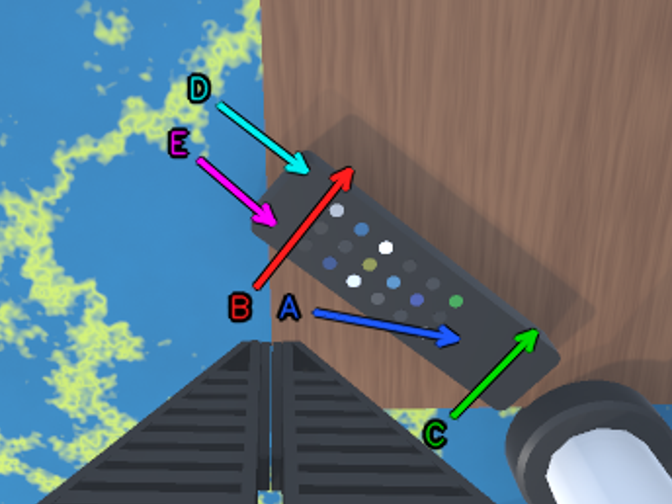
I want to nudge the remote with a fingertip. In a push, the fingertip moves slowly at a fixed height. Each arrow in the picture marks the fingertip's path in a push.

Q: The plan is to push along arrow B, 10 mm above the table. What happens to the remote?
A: It slides, and turns clockwise by about 30° (seen from above).
